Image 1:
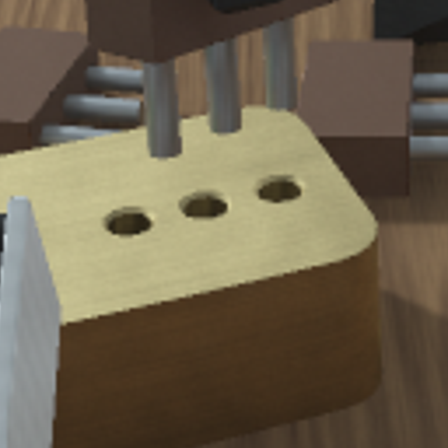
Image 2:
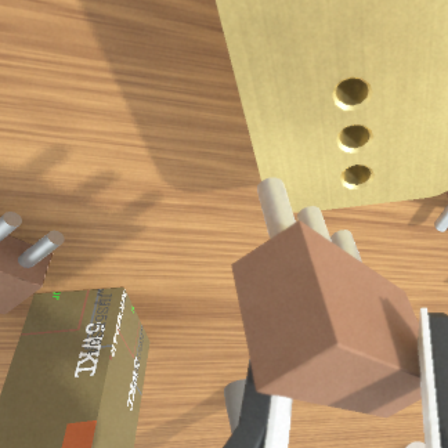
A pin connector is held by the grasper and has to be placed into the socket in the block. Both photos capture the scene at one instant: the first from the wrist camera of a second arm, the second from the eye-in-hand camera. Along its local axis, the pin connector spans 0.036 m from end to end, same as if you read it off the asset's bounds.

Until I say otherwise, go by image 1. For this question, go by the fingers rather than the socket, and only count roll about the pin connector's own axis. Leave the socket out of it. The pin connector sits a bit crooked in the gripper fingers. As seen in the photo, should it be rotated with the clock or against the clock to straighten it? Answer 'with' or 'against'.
with

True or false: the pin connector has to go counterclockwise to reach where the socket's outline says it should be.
False.

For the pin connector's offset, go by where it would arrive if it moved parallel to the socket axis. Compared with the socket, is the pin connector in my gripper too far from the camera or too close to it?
It's too close to the camera.

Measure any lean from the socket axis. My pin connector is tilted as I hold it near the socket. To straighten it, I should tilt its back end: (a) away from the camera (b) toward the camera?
b

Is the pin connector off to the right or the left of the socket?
It's off to the right.

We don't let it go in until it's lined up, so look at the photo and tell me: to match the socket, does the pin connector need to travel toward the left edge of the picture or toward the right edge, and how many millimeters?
Toward the left edge, 4.0 mm
